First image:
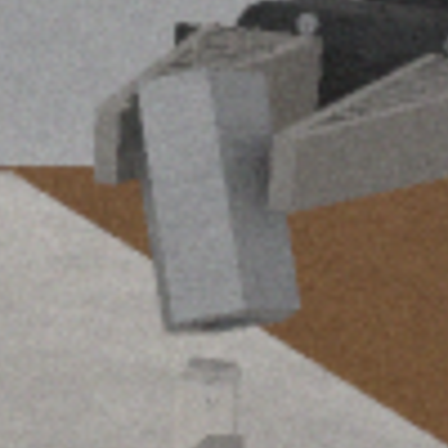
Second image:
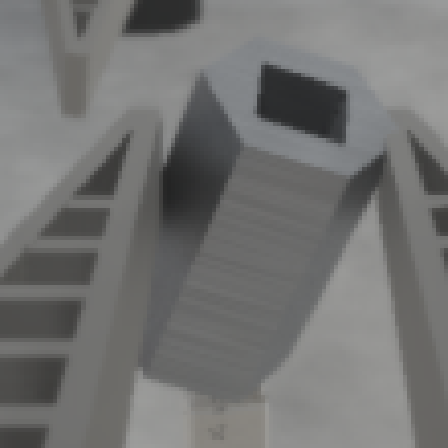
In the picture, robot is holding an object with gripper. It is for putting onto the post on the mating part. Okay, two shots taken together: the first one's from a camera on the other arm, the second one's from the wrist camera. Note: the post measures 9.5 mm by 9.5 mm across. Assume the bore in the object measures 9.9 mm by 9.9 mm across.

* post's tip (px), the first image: (209,364)
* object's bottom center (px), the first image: (231,322)
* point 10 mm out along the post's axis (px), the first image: (213,301)
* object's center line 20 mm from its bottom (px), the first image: (211,194)
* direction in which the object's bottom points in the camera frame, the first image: [0.15, 0.99, 0.00]
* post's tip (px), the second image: (223,375)
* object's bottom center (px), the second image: (200,332)
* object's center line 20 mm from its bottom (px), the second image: (253,214)
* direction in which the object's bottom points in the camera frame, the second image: [-0.33, 0.73, 0.60]
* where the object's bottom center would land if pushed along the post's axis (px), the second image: (201,382)
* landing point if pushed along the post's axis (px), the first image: (228,364)

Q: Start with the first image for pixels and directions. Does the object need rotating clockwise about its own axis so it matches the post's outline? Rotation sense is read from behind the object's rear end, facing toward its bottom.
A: no

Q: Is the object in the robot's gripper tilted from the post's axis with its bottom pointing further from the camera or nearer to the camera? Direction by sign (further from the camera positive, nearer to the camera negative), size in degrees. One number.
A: -23

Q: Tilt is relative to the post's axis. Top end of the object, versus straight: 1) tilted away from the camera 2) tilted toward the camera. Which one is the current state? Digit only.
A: 1

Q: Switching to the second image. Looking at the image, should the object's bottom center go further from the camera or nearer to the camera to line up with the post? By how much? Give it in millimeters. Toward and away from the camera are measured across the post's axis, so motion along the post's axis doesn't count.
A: 1.4 mm further

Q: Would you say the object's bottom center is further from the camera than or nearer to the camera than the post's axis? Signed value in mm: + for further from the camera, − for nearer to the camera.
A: -1.4
